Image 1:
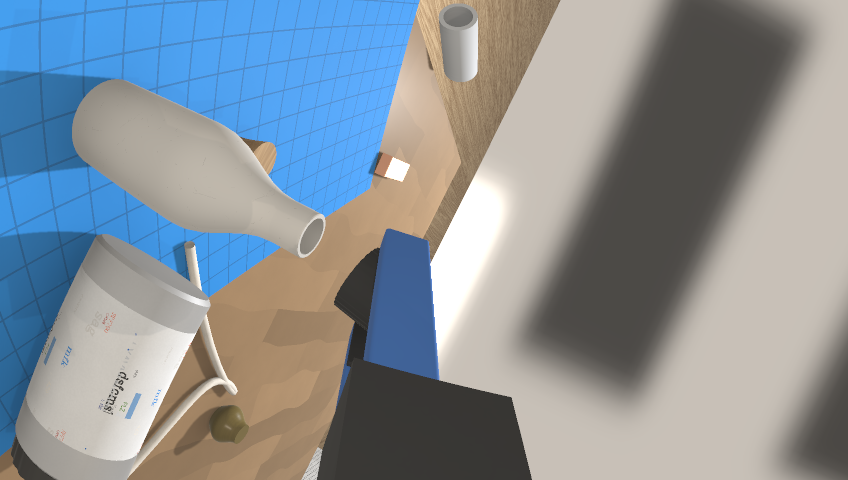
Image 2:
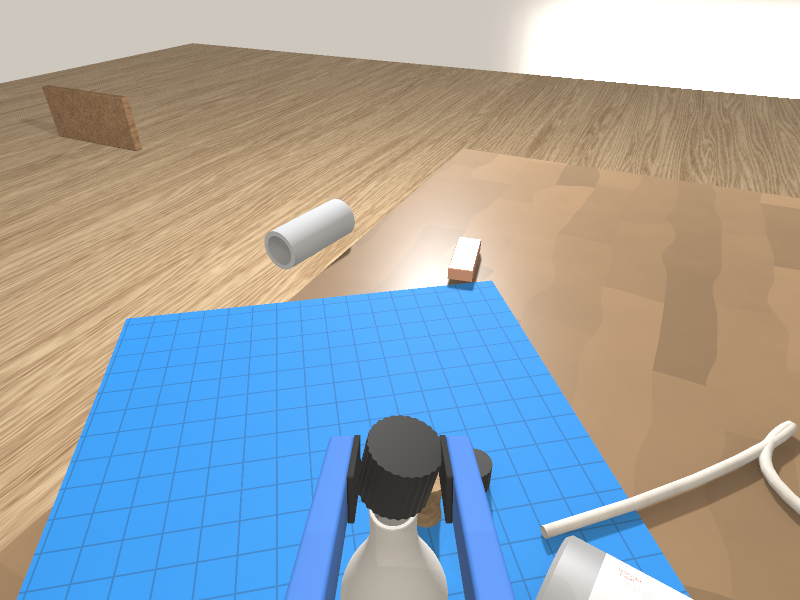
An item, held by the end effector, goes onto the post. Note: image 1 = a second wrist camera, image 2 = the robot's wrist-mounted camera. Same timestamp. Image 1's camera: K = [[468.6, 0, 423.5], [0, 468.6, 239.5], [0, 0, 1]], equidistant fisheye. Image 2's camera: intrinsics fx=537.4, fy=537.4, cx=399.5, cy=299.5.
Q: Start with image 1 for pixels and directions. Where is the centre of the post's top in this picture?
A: x=311, y=236

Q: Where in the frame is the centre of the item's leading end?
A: x=357, y=276

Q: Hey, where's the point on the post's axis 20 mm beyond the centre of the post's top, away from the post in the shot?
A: x=370, y=267

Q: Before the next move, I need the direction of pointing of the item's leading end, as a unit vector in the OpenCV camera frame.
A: [-0.80, -0.59, 0.14]

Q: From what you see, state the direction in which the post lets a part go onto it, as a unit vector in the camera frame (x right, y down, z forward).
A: [-0.88, -0.43, 0.21]

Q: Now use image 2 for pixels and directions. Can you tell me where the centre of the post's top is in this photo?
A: x=393, y=508

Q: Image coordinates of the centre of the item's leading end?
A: x=393, y=486

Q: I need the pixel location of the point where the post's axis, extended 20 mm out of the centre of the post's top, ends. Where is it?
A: x=392, y=462

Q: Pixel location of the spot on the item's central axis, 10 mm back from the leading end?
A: x=400, y=461

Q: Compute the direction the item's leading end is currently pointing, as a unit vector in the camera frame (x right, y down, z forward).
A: [-0.20, 0.81, 0.55]

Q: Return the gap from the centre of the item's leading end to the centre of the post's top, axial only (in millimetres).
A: 19.8

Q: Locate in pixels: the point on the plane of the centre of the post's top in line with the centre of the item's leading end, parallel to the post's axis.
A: x=393, y=531

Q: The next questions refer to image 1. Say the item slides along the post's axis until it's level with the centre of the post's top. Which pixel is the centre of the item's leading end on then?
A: x=296, y=243

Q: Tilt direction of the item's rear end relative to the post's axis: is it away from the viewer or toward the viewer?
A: Away

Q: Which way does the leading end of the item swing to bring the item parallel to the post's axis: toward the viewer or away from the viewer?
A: Away

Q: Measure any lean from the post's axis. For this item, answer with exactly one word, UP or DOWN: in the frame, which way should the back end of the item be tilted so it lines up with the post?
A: UP

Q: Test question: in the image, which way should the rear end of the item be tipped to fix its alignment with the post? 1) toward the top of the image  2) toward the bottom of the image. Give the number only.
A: 1

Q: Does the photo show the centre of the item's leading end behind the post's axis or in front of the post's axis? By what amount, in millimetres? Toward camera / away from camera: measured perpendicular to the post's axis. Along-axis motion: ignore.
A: 6.5 mm in front

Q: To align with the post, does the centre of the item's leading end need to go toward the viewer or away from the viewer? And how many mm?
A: 6.5 mm away
